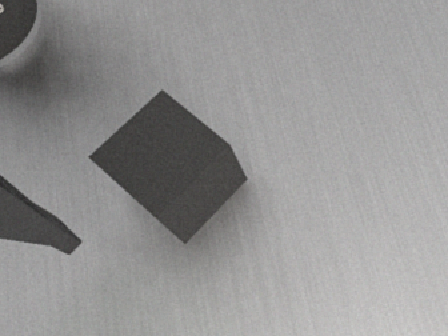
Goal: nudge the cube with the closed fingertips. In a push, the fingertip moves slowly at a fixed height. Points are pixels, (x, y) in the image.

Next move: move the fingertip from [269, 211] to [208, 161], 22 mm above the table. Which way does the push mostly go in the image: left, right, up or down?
left

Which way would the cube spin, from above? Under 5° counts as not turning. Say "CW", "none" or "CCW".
CCW
